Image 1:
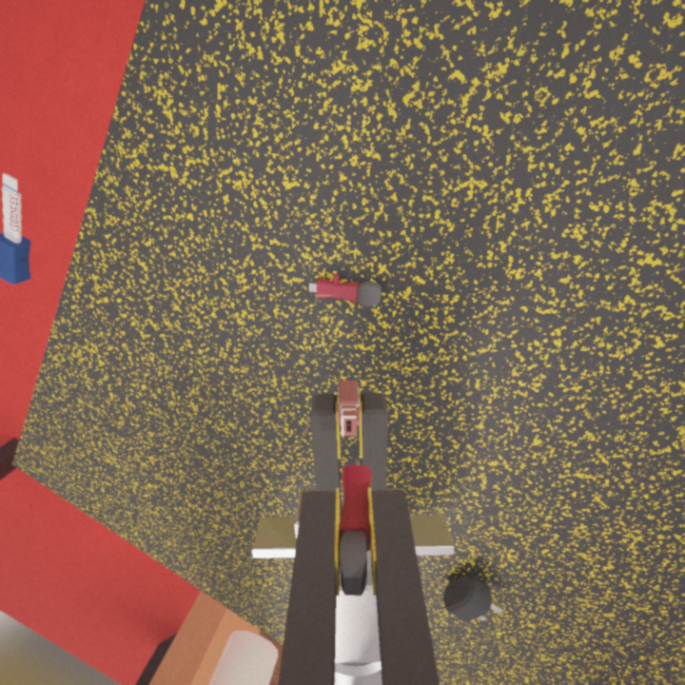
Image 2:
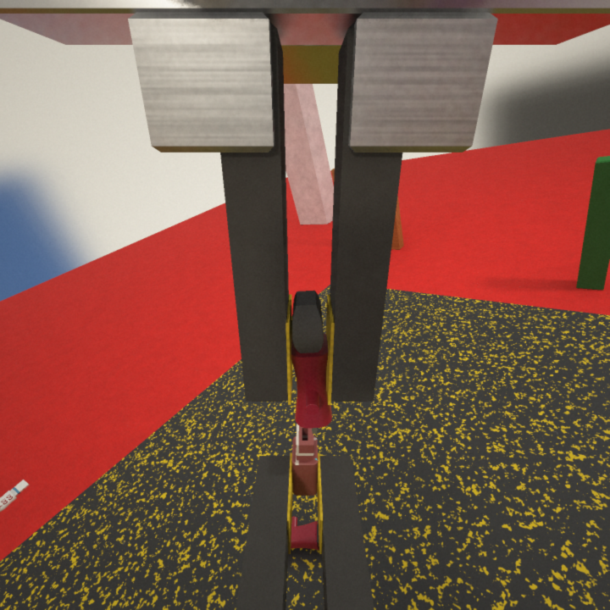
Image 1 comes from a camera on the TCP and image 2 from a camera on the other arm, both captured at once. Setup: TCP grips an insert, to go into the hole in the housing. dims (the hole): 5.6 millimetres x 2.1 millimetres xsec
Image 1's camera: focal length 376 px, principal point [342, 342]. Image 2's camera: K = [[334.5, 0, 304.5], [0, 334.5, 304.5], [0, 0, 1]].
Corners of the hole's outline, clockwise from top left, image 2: [302, 427], [307, 427], [308, 440], [301, 440]
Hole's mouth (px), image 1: [348, 426]
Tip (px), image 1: [357, 464]
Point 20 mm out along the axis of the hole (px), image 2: [304, 388]
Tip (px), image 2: [314, 427]
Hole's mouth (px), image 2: [304, 434]

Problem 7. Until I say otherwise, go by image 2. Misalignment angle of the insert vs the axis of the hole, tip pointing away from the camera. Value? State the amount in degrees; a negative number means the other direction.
1
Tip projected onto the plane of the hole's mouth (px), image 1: [356, 442]
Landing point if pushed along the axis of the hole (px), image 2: [314, 454]
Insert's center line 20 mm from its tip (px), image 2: [311, 375]
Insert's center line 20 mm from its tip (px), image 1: [355, 510]
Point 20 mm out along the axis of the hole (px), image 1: [349, 463]

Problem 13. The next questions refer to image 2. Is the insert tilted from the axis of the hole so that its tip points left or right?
Right

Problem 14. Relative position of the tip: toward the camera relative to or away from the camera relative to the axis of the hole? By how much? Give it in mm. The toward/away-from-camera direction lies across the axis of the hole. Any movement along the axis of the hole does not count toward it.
8.4 mm toward
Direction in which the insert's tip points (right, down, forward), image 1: [0.07, -0.45, 0.89]

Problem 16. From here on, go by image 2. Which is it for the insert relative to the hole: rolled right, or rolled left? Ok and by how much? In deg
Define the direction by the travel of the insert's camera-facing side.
0°
